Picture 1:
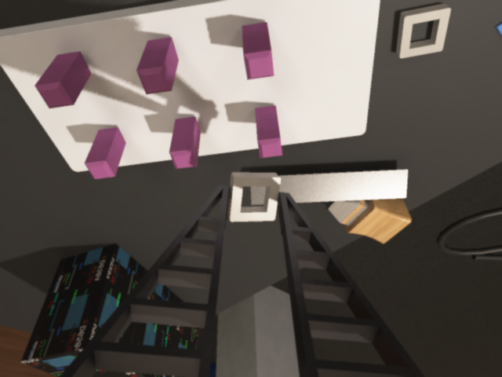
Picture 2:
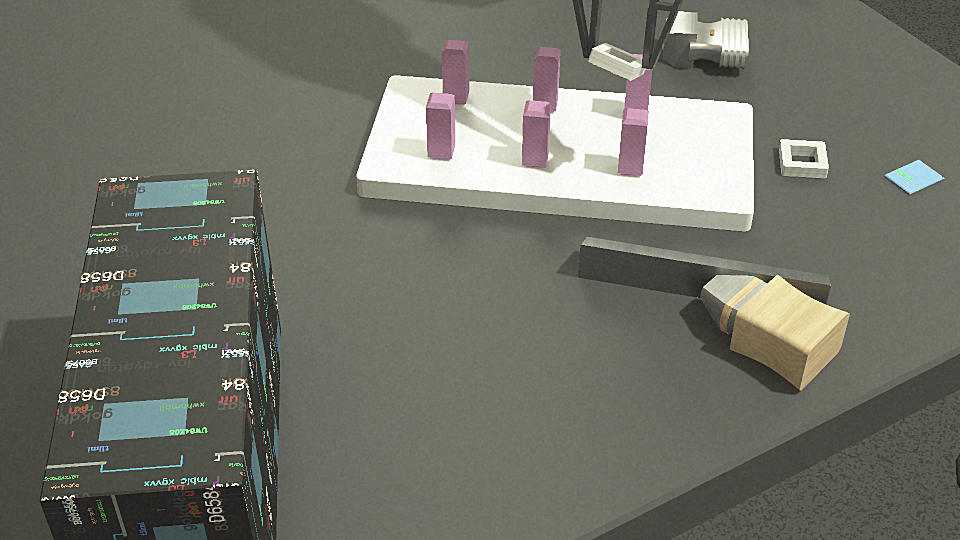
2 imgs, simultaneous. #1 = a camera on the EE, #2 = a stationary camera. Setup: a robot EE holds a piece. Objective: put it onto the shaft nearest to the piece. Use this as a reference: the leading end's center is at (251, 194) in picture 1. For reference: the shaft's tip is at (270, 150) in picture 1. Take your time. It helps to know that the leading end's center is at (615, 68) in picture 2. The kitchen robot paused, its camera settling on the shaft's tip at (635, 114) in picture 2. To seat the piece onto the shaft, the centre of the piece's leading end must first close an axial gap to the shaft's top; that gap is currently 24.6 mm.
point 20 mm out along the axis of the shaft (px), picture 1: (273, 179)
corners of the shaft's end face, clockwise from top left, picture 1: (261, 145), (277, 143), (278, 155), (263, 157)
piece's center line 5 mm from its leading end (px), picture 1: (254, 198)
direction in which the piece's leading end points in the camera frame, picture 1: [-0.26, -0.38, 0.89]
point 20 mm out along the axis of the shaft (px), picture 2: (639, 75)
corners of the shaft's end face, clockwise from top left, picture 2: (627, 108), (644, 109), (644, 119), (626, 118)
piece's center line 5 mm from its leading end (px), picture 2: (619, 57)
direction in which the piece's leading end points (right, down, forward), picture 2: [-0.32, 0.86, 0.40]
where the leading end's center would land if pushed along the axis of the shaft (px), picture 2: (611, 115)
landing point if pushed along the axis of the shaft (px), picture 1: (250, 157)
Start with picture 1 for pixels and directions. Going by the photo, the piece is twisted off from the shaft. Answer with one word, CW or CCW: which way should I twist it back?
CCW
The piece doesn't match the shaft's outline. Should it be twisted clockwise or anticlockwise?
anticlockwise
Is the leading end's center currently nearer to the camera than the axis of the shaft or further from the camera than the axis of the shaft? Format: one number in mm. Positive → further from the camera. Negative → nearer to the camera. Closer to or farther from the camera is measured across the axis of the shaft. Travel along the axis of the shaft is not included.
+3
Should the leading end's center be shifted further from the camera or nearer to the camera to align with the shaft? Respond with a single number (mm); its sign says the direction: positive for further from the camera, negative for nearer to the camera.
-3
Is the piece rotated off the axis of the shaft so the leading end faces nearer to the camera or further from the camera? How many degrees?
further, 21°
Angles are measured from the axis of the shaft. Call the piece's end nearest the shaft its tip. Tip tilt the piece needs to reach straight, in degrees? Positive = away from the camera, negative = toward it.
-21°
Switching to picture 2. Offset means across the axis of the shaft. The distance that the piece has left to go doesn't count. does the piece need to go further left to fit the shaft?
no
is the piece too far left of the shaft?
yes
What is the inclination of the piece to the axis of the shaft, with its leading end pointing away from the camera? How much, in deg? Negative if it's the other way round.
-20
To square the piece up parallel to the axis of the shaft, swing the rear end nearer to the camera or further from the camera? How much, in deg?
nearer, 20°
